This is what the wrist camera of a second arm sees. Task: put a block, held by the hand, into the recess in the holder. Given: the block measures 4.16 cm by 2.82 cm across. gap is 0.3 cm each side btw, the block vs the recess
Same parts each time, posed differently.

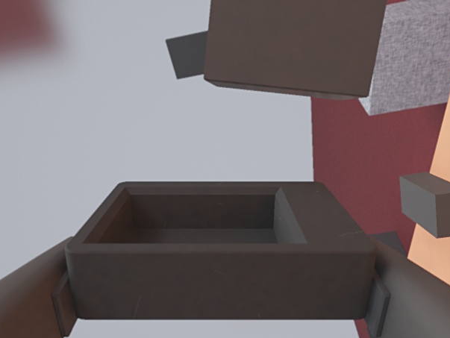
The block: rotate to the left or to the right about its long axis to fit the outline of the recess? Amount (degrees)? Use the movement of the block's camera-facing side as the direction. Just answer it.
6 deg right
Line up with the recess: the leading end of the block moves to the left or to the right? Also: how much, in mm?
23 mm left
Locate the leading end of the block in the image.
(280, 91)
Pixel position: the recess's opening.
(199, 209)

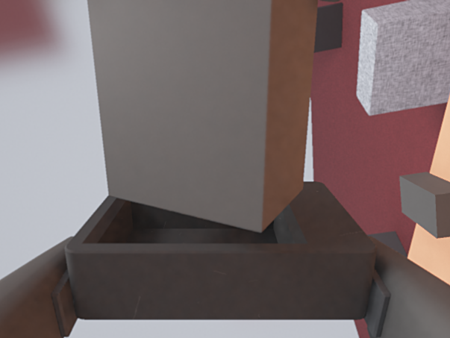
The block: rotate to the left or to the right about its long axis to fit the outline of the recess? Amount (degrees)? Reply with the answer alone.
29 deg right
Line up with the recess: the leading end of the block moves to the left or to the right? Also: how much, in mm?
2 mm left
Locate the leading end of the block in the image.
(208, 193)
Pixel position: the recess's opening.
(199, 209)

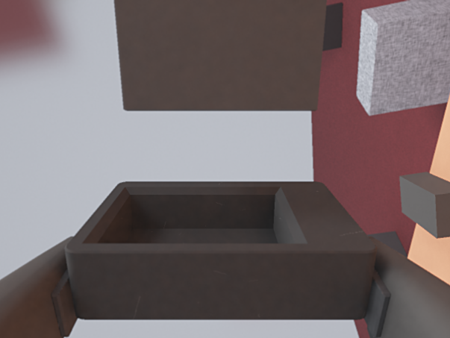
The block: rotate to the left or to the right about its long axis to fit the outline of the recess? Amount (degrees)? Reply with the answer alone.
1 deg right
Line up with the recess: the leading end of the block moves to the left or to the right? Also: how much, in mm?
6 mm left
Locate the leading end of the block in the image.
(220, 103)
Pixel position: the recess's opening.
(199, 209)
